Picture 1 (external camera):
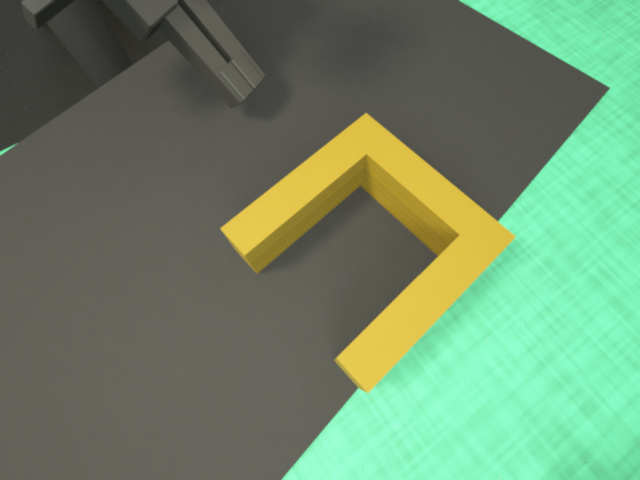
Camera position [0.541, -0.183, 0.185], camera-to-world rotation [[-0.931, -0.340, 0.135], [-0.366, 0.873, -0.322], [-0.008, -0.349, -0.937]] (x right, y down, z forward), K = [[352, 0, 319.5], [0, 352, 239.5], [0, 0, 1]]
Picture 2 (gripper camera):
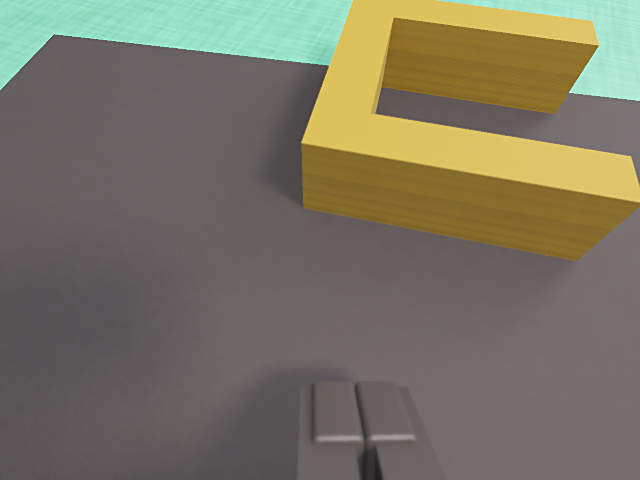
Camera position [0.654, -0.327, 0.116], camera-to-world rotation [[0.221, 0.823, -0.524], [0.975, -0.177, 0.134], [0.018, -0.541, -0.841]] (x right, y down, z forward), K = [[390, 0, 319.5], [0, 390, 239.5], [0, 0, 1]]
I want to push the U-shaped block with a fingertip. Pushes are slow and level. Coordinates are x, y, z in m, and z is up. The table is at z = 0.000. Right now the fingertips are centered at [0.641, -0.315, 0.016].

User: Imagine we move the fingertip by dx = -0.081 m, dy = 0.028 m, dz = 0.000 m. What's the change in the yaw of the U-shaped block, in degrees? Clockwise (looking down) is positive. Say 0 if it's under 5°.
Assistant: 6
